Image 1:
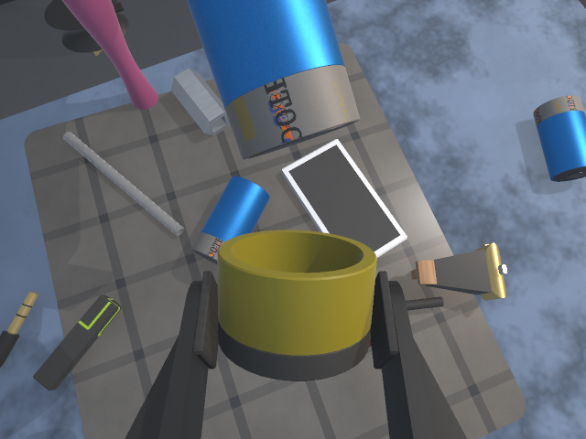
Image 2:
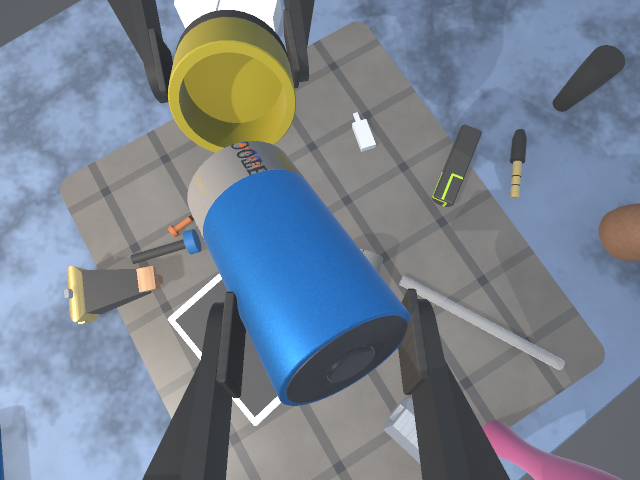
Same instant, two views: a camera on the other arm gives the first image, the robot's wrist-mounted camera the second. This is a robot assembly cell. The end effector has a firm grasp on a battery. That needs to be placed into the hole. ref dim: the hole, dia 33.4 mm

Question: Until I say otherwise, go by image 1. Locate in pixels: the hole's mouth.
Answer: (297,249)
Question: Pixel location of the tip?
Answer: (300,141)
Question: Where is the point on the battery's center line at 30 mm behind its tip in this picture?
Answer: (264,27)
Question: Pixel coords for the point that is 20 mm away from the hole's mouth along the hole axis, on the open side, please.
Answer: (300,170)
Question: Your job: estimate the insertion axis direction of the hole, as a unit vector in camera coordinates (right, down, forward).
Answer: [-0.04, 0.97, 0.22]
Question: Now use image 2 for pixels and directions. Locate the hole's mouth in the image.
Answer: (234,105)
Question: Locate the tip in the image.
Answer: (242,188)
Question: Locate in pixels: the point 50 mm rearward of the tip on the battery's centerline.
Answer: (324,321)
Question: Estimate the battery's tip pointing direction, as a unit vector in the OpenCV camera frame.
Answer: [-0.48, -0.68, 0.56]
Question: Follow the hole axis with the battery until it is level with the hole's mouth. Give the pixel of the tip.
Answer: (241,136)
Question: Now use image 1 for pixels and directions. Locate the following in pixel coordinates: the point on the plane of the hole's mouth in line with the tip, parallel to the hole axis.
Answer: (296,236)
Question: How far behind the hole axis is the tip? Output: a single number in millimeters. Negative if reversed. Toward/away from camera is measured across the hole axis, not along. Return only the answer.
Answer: 11.8
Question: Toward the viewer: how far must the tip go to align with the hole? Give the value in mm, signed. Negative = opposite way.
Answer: 11.8
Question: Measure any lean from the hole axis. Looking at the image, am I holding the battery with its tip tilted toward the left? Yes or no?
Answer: No
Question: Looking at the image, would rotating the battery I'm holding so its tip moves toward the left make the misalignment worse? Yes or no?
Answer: No
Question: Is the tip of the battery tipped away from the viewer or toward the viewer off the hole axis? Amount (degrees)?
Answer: toward, 2.3°
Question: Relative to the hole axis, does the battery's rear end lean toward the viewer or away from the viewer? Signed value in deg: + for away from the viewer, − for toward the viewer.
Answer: 2.3
